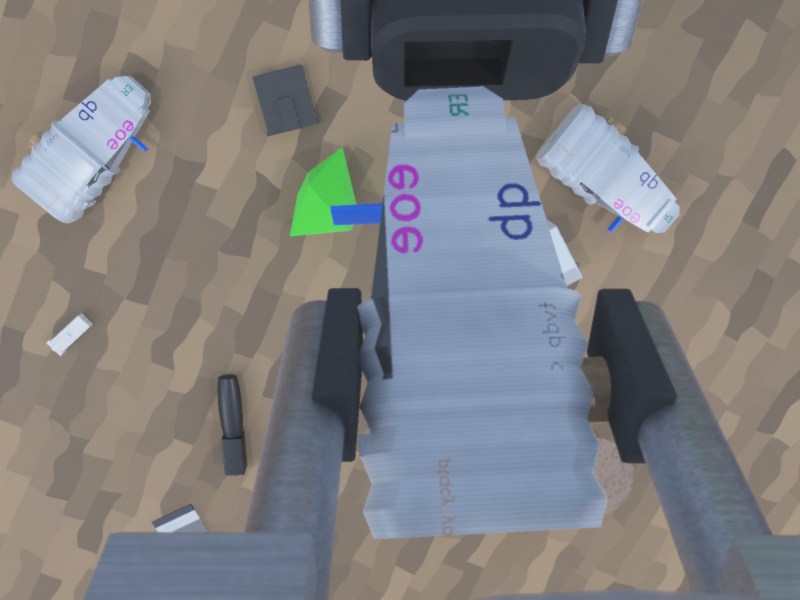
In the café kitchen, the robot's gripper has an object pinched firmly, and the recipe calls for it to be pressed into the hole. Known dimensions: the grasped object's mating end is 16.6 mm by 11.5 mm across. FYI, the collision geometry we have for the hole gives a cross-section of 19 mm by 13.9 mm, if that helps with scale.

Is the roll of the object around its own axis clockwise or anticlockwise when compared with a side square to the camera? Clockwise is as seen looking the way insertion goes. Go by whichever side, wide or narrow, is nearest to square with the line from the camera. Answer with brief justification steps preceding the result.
Across its tip, its midline runs from (418,102) to (481,99)
Square to the camera, that would run from (418,103) to (481,97)
So it's rolled about 6° clockwise
=> clockwise

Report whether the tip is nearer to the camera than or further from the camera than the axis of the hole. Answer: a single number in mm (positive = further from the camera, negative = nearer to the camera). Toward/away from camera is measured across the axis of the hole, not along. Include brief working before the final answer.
Tip at (449,100), hole at (455,65)
Gap along the axis ≈ 10.3 mm
Pushed straight in, it lands at (447,50)
Its miss has a component of 15.1 px nearer to the camera
Scale that way ≈ 3.33 px/mm
Offset = 15.1 / 3.33 = 4.5 mm
=> -4.5

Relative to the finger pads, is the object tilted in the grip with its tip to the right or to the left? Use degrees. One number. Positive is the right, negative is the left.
-3

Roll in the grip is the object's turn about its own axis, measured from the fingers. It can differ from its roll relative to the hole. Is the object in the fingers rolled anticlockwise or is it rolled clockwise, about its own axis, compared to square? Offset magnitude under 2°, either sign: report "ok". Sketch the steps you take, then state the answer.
Across its tip, its midline runs from (418,102) to (481,99)
Square in the fingers, that would run from (418,102) to (481,99)
So it's rolled about 0°
=> ok

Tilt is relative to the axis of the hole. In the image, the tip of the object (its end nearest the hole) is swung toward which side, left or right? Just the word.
left

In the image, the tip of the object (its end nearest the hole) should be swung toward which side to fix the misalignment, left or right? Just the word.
right

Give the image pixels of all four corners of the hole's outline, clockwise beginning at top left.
(405,42), (511,40), (502,85), (405,87)

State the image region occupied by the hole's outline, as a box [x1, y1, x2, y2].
[405, 40, 511, 87]

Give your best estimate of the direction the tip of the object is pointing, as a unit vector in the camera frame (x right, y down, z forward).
[-0.05, -0.95, 0.30]

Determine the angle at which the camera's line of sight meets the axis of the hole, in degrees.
55°
